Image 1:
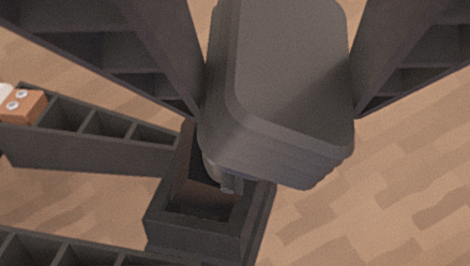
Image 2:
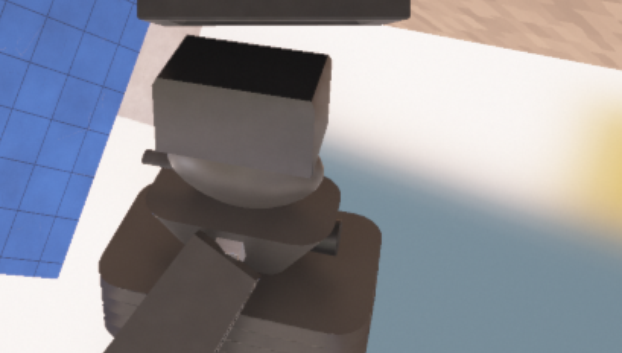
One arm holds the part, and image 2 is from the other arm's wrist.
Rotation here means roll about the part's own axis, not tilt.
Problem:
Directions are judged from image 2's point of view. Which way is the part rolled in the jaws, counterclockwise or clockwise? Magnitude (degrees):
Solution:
2° counterclockwise
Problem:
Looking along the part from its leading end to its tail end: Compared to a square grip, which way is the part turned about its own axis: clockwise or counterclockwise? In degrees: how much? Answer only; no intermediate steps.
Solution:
2° counterclockwise
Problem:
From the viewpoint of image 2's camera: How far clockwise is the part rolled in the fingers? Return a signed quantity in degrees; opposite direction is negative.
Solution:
-2
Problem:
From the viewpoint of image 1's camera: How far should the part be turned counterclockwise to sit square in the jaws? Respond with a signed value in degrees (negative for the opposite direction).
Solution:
+2
